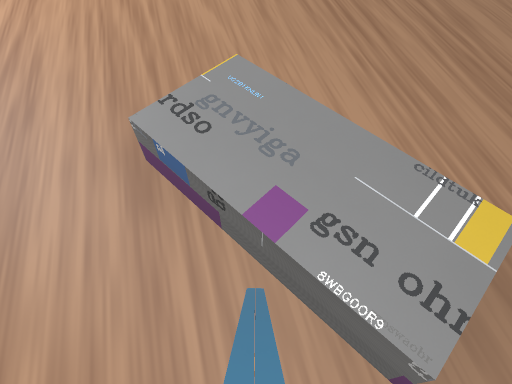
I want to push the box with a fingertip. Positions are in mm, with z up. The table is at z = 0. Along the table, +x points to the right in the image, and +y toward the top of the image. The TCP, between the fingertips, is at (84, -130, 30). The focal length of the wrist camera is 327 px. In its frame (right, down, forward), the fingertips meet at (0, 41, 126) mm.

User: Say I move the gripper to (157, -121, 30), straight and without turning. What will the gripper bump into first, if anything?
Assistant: The box

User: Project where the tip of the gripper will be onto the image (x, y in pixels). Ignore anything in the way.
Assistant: (437, 275)

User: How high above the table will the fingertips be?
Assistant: 30 mm
